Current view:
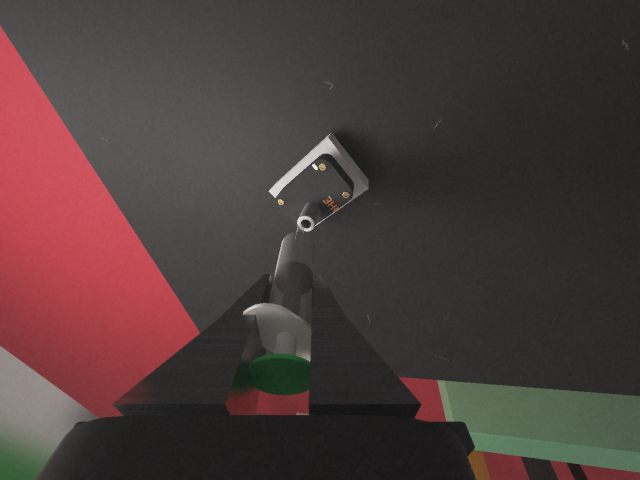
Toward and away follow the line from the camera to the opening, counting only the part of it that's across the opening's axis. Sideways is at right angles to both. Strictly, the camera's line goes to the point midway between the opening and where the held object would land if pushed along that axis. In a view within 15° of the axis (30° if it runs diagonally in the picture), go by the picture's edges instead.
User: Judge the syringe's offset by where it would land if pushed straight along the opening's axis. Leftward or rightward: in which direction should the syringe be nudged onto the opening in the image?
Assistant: Rightward
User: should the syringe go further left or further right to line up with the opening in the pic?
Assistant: further right
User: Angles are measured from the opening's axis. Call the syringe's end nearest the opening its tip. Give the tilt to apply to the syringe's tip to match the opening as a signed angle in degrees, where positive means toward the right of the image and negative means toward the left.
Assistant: +9°
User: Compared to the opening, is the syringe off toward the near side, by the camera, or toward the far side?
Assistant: Toward the far side, 1.5 mm.
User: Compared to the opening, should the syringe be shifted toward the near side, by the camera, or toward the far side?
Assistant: Toward the near side, 1.5 mm.
